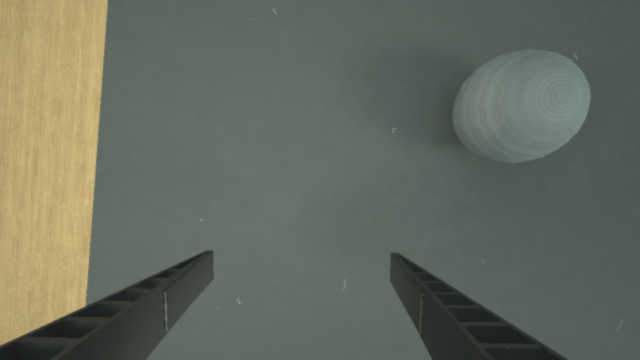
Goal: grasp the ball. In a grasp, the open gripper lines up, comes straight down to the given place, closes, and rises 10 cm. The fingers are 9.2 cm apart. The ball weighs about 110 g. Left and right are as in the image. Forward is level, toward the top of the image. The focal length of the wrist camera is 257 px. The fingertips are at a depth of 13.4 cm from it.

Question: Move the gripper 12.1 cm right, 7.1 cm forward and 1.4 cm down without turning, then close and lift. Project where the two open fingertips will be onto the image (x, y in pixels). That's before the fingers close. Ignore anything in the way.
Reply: [438, 129] and [606, 130]

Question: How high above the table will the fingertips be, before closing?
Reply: 6.3 cm

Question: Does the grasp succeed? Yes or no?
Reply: No

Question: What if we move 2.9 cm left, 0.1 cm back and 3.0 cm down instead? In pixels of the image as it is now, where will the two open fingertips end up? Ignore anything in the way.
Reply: [188, 246] and [332, 248]

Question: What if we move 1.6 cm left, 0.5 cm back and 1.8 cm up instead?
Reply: [162, 290] and [364, 293]

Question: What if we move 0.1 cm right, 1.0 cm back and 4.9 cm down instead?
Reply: [244, 250] and [373, 252]

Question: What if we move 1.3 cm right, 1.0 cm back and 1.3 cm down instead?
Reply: [245, 272] and [405, 273]
